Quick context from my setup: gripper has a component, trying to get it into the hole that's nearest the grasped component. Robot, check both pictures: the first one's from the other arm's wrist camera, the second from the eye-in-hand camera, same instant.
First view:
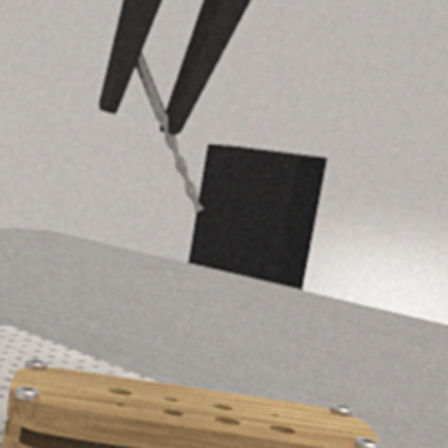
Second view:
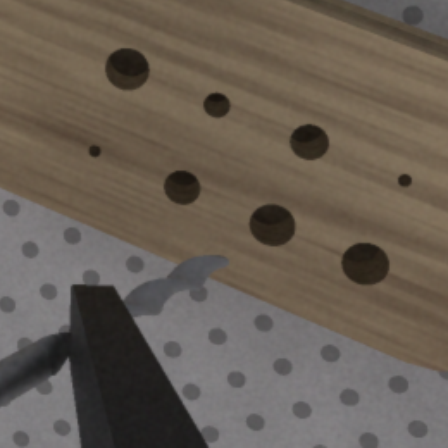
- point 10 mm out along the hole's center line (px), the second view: (218,126)
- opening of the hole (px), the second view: (216,105)
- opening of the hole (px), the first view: (171,399)
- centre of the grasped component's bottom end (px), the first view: (198,210)
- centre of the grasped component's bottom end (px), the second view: (216,261)
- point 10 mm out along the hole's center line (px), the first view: (176,365)
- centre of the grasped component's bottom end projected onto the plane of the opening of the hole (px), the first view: (167,398)
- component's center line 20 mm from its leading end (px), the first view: (172,143)

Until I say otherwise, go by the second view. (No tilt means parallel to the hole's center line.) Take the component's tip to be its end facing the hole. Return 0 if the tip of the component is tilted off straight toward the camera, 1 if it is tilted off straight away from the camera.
1

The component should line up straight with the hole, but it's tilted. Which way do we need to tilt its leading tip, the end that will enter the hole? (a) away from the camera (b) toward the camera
b

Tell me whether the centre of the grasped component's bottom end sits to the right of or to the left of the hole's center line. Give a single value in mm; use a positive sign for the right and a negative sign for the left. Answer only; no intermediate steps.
-1

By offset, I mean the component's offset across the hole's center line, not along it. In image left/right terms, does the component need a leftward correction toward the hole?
No
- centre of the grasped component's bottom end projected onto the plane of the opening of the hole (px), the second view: (210,102)
